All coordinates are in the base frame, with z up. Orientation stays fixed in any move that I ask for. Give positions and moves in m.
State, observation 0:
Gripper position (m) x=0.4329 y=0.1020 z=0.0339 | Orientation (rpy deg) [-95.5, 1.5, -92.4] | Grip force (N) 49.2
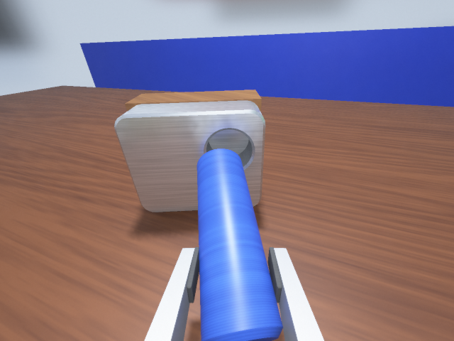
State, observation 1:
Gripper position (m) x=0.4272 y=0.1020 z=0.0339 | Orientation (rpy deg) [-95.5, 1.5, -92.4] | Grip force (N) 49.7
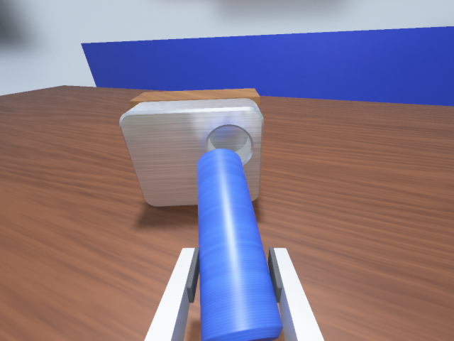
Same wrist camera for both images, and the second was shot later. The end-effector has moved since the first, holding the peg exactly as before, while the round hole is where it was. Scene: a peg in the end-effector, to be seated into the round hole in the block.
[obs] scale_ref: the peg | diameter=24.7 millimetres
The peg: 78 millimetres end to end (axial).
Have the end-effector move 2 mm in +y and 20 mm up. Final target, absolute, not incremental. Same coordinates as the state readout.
x=0.4272 y=0.1040 z=0.0539
